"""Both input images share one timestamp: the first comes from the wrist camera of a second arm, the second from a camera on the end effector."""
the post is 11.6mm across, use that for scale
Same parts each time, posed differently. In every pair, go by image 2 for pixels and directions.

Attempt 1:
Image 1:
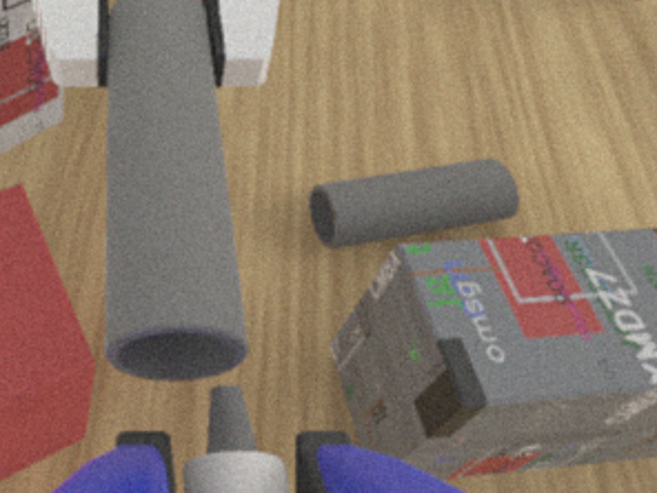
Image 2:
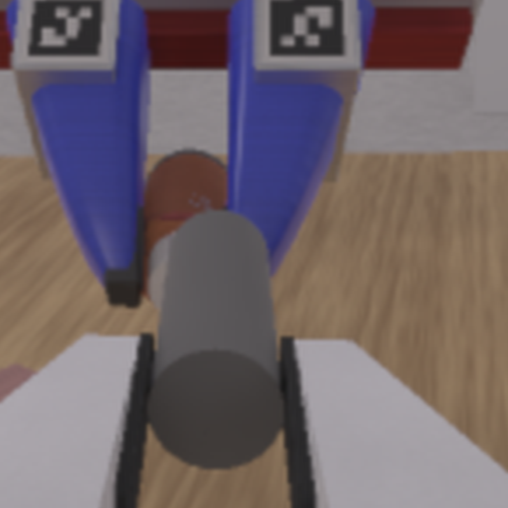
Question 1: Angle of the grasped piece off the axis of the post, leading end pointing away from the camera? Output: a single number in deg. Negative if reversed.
0
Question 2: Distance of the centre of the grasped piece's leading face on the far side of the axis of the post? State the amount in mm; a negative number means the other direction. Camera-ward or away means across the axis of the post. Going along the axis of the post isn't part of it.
-8.8
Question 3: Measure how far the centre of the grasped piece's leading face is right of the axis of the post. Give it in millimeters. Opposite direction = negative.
5.5

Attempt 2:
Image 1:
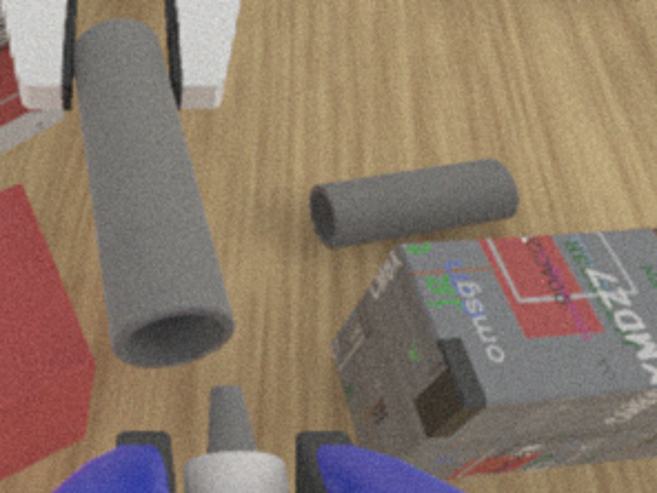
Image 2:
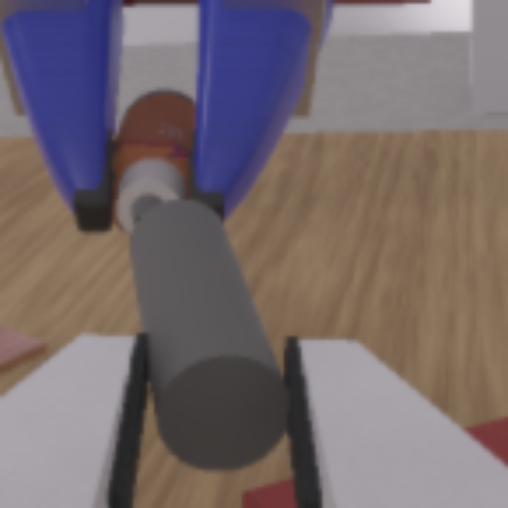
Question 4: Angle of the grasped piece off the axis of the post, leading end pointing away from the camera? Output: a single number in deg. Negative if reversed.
-2
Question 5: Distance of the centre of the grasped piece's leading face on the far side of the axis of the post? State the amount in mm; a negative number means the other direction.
0.3
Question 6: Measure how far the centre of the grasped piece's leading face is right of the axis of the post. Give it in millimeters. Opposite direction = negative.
5.5
